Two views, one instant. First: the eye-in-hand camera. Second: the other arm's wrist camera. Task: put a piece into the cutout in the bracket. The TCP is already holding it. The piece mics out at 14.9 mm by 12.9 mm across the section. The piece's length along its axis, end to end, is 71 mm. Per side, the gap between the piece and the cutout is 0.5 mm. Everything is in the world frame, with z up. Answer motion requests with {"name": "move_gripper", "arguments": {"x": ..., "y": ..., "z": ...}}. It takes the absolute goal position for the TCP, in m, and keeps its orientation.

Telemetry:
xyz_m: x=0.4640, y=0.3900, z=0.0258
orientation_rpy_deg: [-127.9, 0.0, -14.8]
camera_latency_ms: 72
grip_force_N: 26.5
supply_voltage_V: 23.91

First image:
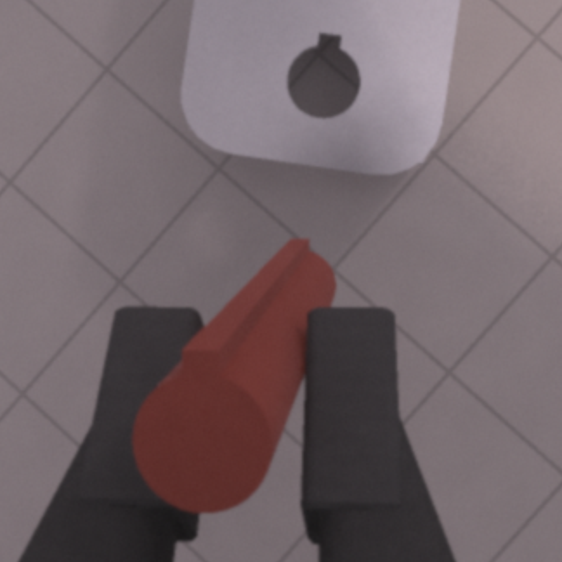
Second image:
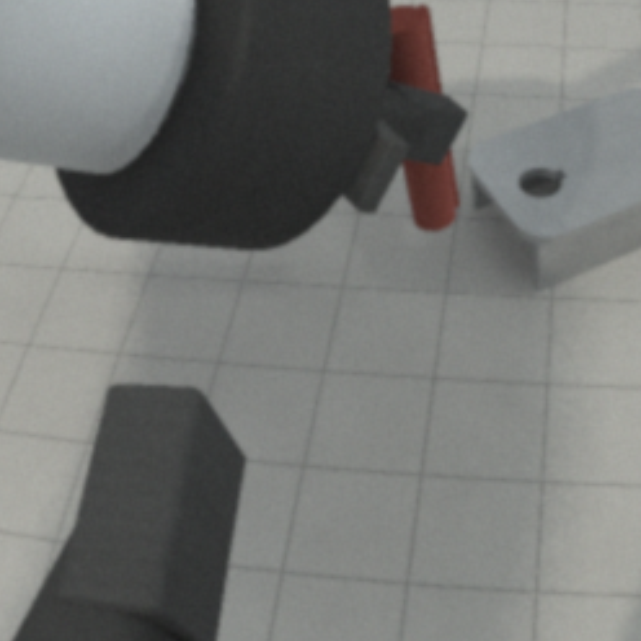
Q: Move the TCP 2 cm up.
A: {"name": "move_gripper", "arguments": {"x": 0.4640, "y": 0.3900, "z": 0.0458}}
